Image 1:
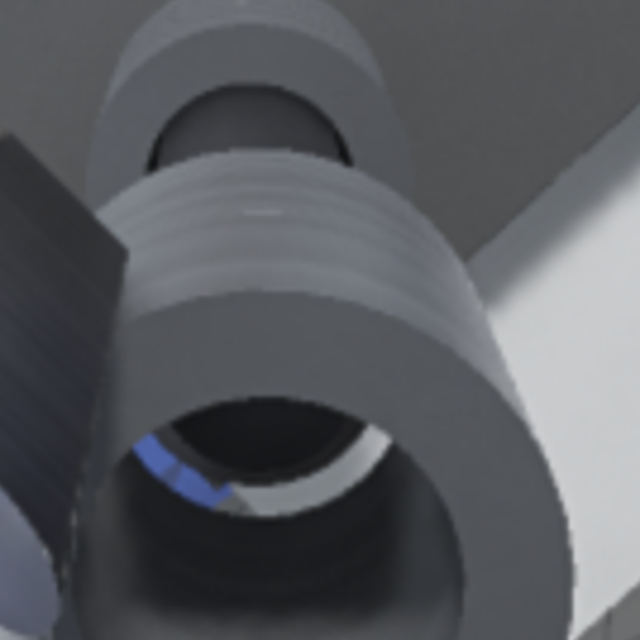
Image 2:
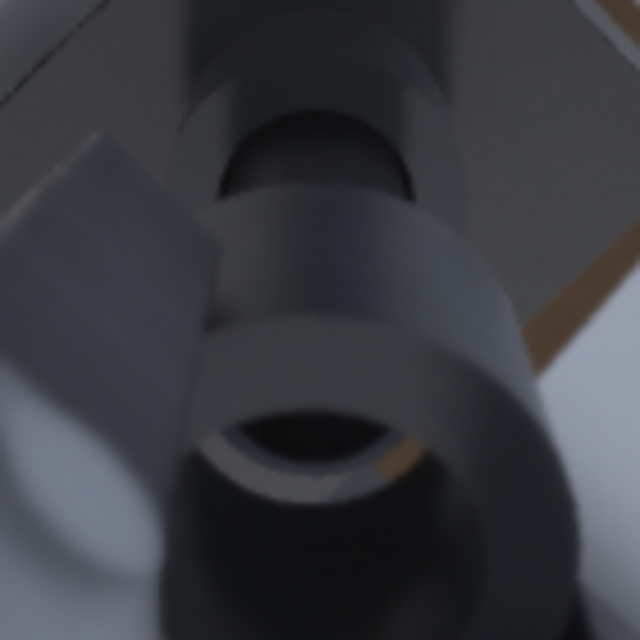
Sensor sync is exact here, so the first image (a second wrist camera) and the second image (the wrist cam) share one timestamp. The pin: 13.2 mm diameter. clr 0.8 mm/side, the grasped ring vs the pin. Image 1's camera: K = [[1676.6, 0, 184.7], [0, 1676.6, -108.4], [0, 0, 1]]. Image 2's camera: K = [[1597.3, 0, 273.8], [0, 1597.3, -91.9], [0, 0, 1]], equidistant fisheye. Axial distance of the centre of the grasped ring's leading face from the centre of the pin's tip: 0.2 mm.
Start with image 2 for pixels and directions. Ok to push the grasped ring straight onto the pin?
Yes. It's lined up and straight, so push it straight on.
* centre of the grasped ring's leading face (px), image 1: (258, 373)
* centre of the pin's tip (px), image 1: (256, 373)
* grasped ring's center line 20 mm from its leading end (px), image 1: (267, 580)
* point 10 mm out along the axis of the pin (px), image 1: (260, 462)
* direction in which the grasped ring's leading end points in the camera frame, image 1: [0.03, -0.10, 0.99]
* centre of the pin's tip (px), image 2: (314, 380)
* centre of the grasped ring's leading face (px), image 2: (312, 383)
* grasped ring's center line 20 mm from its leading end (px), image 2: (310, 561)
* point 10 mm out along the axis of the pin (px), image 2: (313, 459)
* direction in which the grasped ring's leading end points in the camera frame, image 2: [0.03, -0.10, 0.99]
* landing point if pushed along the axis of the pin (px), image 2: (312, 382)
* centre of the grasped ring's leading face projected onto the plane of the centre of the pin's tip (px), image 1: (258, 372)
